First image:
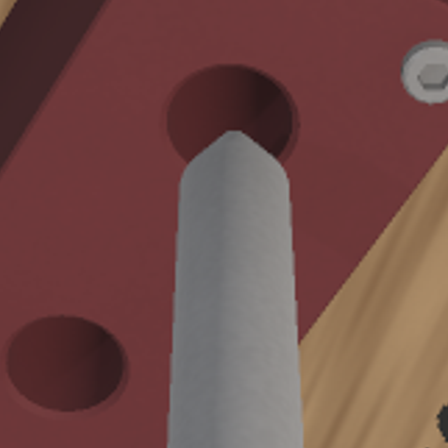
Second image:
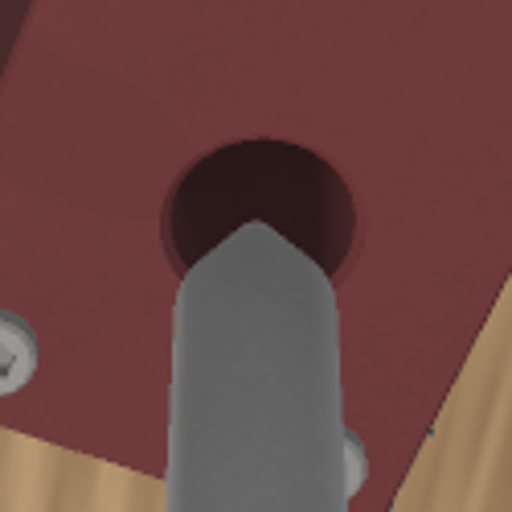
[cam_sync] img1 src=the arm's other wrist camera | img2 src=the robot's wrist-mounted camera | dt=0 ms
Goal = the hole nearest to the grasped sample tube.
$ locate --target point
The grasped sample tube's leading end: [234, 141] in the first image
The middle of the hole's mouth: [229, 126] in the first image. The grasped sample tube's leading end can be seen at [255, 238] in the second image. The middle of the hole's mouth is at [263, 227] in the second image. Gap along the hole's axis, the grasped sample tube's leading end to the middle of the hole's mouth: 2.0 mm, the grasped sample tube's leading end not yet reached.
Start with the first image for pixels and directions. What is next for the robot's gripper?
It's lined up and straight, so slide it straight in.
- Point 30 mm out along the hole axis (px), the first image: [229, 331]
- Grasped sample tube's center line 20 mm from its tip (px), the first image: [234, 273]
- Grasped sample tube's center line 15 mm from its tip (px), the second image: [256, 379]
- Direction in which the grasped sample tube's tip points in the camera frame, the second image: [0.00, -0.46, 0.89]
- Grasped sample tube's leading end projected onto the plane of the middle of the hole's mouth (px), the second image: [255, 221]
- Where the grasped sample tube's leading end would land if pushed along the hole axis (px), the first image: [234, 130]
